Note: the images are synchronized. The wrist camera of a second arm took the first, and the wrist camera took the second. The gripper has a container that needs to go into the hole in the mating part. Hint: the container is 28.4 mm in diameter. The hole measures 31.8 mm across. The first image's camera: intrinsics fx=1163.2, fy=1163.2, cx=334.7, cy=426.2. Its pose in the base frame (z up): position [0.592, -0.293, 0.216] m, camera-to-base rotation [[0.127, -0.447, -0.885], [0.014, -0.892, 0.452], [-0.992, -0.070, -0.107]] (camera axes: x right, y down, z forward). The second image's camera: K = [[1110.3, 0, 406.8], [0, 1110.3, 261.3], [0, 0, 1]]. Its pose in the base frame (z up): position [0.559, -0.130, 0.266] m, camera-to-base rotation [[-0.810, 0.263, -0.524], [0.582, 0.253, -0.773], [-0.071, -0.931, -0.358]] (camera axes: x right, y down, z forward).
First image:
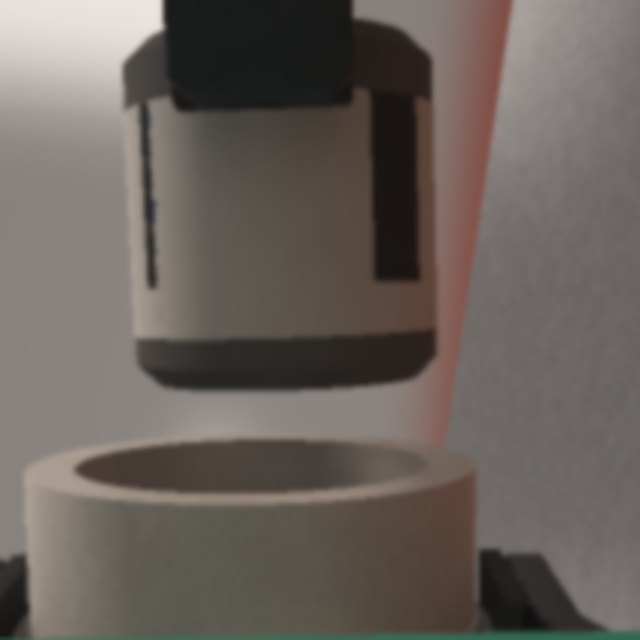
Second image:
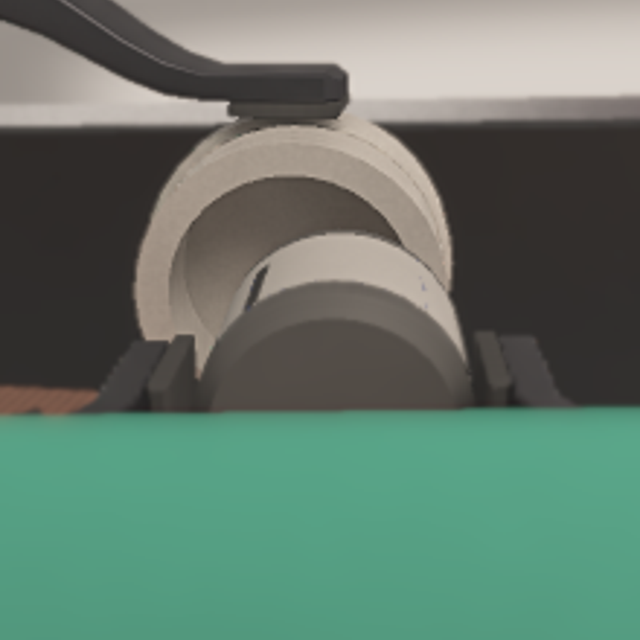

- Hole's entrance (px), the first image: x=253, y=462
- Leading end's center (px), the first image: x=288, y=379
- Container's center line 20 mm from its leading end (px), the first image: x=281, y=165
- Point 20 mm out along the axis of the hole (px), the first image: x=250, y=238
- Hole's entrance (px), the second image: x=292, y=296
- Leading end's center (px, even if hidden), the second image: x=342, y=337
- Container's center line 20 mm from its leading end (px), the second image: x=337, y=397
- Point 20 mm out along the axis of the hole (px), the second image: x=279, y=350
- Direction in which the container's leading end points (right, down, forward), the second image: [-0.03, -0.25, 0.97]
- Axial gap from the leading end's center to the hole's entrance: 6.9 mm
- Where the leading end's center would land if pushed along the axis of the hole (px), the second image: x=343, y=319
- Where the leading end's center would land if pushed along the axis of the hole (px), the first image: x=289, y=451

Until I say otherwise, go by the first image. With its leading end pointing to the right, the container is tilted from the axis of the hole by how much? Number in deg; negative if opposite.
1.3

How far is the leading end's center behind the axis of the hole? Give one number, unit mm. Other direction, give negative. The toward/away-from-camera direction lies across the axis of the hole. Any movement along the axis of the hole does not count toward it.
6.5
